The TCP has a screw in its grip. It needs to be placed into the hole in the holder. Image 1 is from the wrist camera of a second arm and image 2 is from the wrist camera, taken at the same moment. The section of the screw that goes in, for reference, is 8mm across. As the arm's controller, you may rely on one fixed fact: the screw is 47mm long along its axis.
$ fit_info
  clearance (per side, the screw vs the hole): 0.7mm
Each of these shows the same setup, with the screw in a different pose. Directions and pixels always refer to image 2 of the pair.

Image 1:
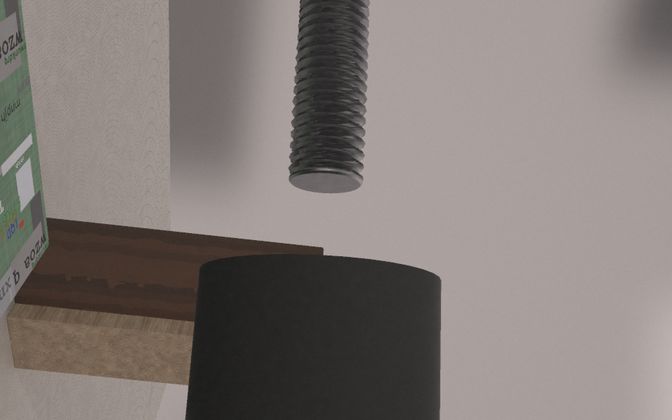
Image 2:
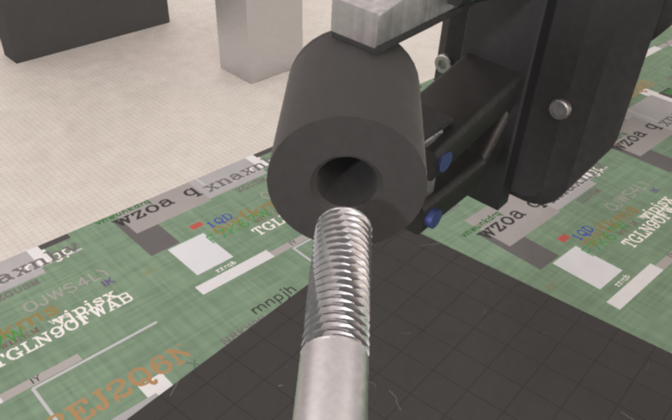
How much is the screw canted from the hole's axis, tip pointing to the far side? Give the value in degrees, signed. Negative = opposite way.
0

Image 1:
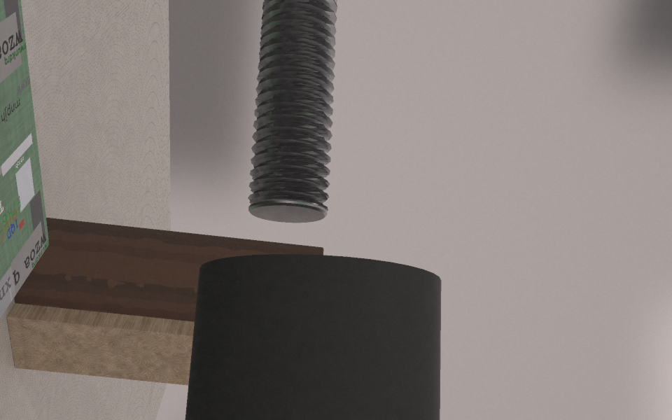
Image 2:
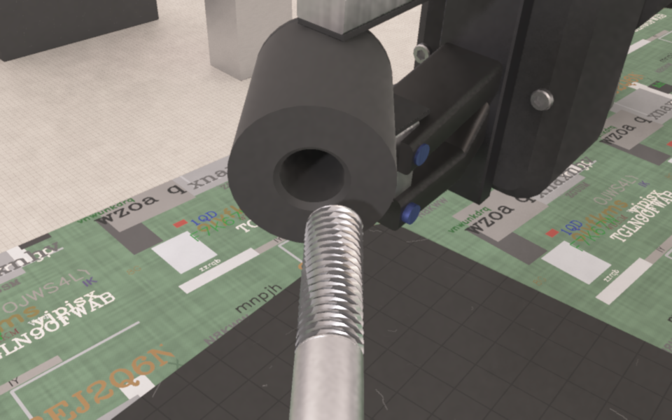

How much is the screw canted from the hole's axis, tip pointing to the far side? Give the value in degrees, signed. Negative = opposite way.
0

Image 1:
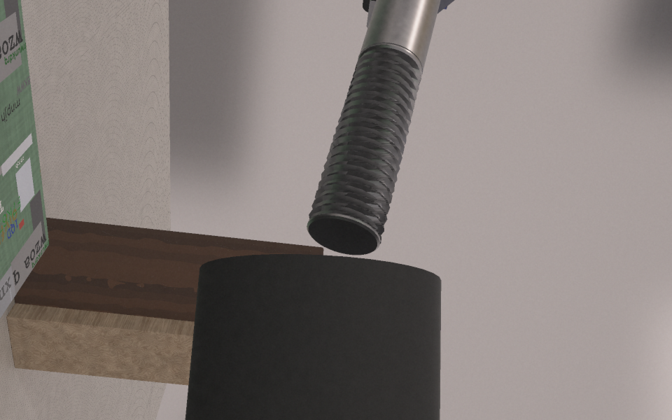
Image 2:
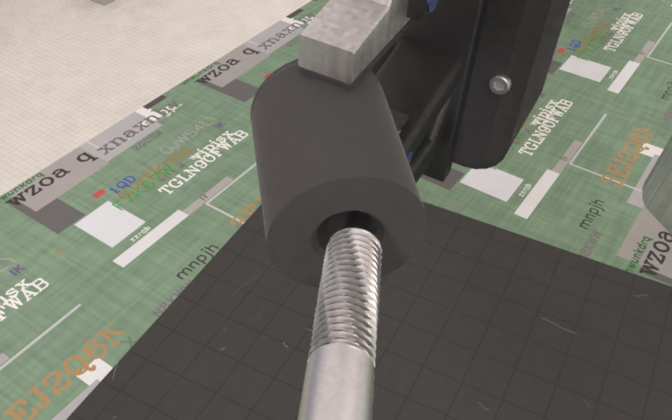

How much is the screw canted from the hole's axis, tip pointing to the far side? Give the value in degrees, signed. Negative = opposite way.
15
